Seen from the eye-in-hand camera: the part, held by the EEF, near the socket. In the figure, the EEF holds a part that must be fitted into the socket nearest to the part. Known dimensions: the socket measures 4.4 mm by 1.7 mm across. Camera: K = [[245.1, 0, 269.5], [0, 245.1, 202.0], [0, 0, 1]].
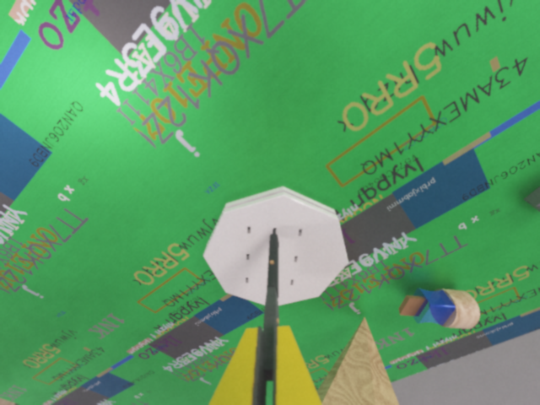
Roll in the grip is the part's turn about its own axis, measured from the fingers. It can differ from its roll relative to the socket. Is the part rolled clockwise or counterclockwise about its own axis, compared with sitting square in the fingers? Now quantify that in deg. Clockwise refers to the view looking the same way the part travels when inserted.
Unclear from this view: probably between 7.0° clockwise and 28.0° counterclockwise. A closer look or another angle would help.
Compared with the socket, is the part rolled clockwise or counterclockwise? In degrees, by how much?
Unclear from this view: somewhere between 4.0° counterclockwise and 39.0° counterclockwise. A closer look or another angle would help.
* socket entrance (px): (274, 231)
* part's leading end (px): (274, 232)
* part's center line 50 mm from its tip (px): (271, 324)
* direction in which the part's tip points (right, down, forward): [0.03, -0.51, 0.86]
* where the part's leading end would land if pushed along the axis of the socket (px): (274, 231)
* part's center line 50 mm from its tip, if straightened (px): (278, 322)
